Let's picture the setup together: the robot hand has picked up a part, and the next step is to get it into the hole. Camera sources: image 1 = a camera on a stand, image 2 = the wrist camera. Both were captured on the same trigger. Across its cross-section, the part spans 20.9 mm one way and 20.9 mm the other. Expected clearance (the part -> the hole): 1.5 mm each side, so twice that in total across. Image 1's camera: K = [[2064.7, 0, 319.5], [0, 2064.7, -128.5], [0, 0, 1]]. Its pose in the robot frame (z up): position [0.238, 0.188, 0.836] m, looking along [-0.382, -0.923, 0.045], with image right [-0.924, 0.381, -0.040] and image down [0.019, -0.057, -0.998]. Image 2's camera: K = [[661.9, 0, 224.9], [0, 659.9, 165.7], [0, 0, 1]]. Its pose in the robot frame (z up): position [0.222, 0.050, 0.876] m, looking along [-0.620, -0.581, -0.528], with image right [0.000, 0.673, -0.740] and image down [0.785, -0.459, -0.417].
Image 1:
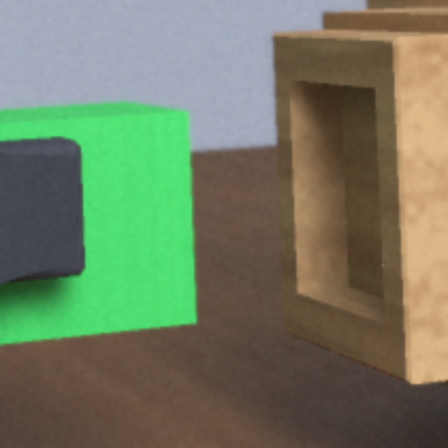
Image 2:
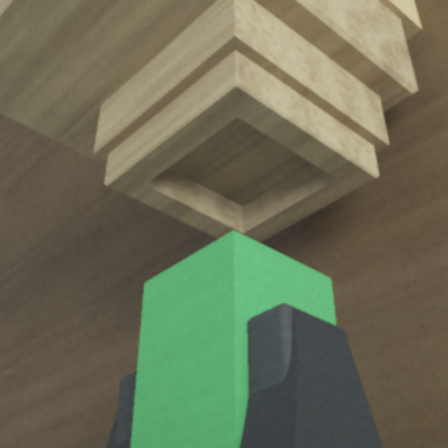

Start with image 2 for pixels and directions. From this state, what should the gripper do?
It's lined up and straight, so guide it straight in.

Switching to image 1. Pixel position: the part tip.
(159, 206)

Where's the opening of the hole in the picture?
(334, 195)

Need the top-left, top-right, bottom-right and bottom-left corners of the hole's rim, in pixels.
(289, 79), (375, 88), (384, 323), (297, 293)

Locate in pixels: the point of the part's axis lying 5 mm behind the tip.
(113, 210)

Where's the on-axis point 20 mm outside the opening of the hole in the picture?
(155, 210)

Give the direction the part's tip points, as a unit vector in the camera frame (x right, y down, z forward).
[0.92, -0.02, 0.38]

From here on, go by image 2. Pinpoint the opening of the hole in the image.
(240, 181)

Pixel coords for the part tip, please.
(237, 280)

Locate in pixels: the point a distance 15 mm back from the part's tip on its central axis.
(238, 373)

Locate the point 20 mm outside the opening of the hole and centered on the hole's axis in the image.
(242, 283)

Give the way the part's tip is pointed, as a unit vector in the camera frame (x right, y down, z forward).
[0.00, -0.78, 0.62]

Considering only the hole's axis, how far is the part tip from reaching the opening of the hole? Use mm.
19.3 mm

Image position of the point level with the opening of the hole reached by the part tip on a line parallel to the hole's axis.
(236, 183)

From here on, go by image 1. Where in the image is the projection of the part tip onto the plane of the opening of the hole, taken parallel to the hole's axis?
(331, 192)
